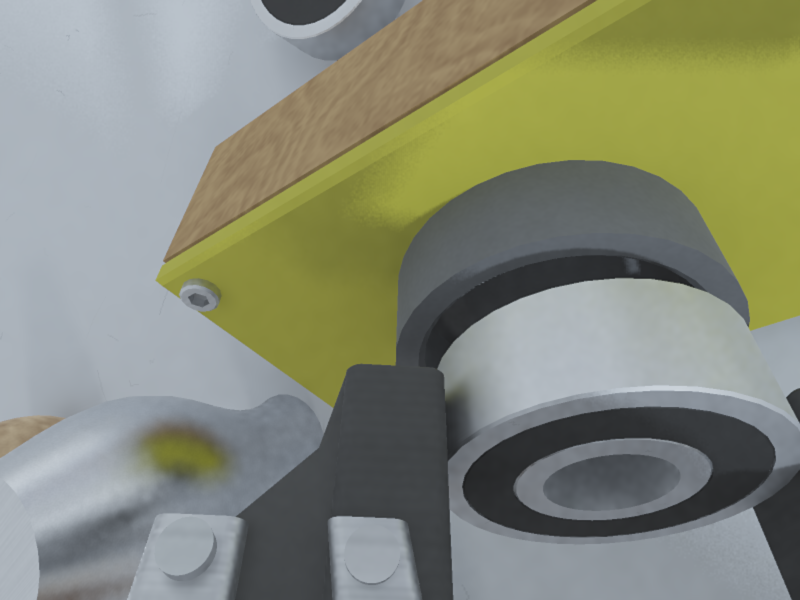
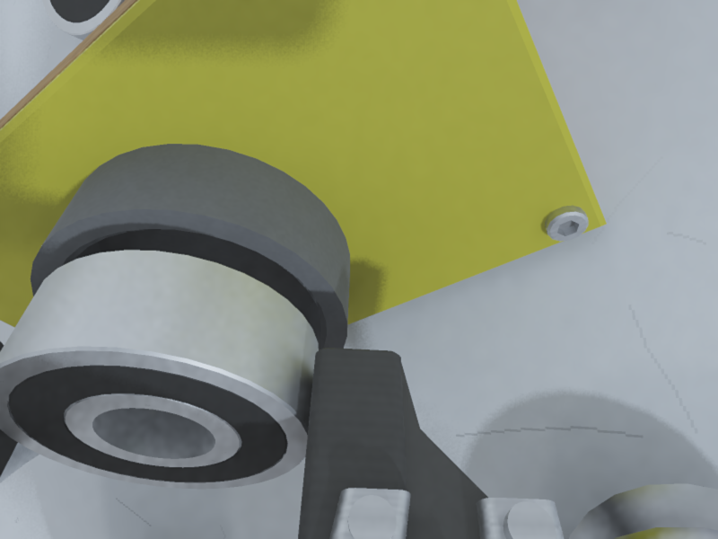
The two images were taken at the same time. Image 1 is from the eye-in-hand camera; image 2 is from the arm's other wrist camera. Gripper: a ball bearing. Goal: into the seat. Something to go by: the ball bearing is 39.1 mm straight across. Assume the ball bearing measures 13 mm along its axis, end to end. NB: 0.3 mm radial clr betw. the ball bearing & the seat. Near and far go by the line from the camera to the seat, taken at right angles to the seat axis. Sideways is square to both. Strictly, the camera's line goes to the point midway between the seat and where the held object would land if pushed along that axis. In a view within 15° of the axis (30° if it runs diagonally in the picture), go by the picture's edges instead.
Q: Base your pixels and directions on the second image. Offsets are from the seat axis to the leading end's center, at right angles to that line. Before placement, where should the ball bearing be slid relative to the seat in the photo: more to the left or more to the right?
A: It should be slid more to the right.
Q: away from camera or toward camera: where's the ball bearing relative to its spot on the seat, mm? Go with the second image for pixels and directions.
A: toward camera, 4 mm
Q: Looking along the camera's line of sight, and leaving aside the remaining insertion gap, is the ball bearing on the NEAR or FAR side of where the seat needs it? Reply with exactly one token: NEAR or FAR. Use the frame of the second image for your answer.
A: NEAR
